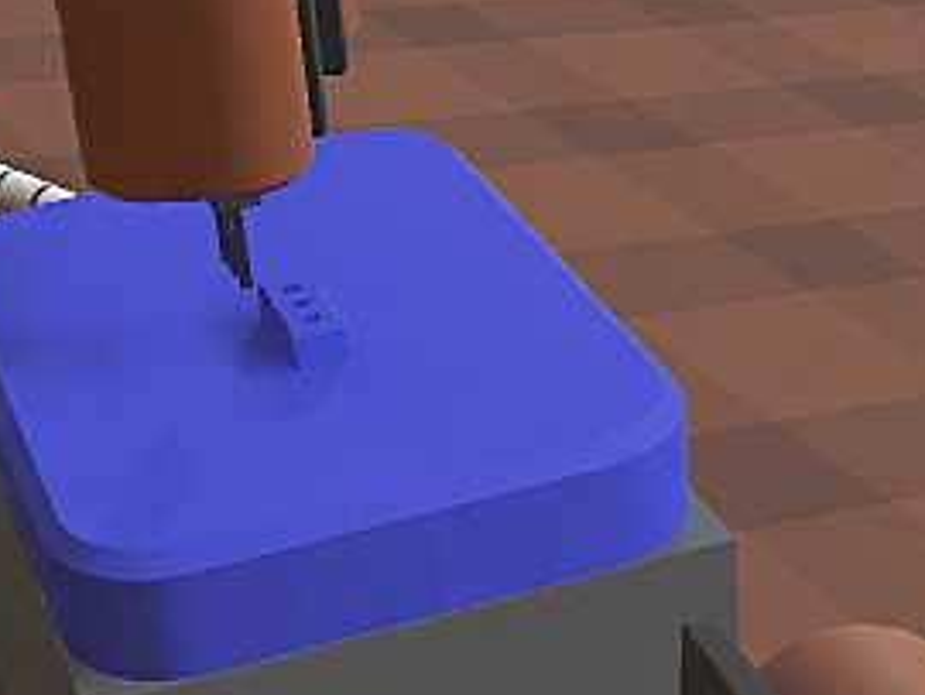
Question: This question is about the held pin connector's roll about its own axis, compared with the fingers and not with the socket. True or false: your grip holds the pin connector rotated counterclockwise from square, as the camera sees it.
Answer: True

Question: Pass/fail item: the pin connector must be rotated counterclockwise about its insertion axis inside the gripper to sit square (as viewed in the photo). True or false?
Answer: False

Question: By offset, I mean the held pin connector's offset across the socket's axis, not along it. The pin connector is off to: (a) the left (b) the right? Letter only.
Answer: a

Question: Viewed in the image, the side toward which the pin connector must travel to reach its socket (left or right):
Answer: Right

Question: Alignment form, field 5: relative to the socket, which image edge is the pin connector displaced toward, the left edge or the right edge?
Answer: Left edge
